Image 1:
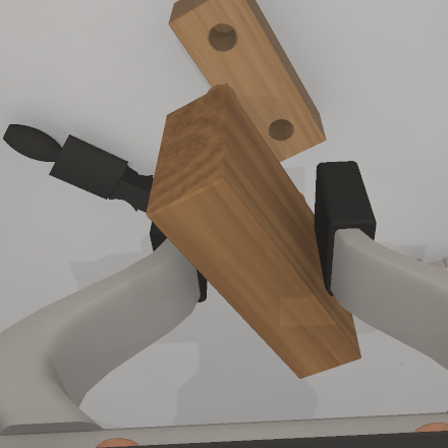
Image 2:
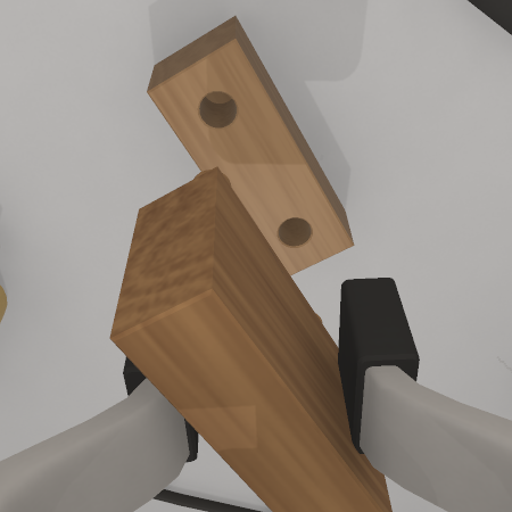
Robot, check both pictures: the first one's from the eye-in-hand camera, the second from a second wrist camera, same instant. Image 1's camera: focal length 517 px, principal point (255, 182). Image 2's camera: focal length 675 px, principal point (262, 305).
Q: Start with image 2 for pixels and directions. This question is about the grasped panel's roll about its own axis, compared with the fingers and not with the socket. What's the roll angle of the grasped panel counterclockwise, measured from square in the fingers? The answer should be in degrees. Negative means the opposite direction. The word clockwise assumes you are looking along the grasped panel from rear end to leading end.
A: 27
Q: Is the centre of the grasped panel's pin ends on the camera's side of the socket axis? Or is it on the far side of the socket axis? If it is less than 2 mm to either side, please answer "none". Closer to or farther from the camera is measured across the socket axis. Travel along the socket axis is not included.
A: none
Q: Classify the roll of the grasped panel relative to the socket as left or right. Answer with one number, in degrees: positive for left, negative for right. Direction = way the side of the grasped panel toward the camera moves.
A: 0
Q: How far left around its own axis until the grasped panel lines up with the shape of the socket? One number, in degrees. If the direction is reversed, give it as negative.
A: 0
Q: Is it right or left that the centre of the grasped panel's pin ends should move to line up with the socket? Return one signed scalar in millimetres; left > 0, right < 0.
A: -0.4
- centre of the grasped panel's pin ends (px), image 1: (259, 152)
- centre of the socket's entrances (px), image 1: (253, 87)
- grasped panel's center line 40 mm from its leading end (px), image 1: (267, 279)
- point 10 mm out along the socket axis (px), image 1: (254, 104)
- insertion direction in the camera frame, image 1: [-0.03, -0.61, 0.79]
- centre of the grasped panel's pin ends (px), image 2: (261, 259)
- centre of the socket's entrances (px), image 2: (258, 175)
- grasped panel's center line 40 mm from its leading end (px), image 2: (271, 424)
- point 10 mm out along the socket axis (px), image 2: (260, 197)
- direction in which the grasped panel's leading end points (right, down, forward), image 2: [-0.03, -0.61, 0.79]
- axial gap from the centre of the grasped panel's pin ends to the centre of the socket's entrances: 33.2 mm
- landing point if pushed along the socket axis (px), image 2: (257, 175)
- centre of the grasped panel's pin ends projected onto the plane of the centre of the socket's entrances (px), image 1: (255, 87)
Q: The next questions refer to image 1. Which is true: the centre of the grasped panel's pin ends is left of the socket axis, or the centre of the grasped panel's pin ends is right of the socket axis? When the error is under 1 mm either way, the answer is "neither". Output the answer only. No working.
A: neither
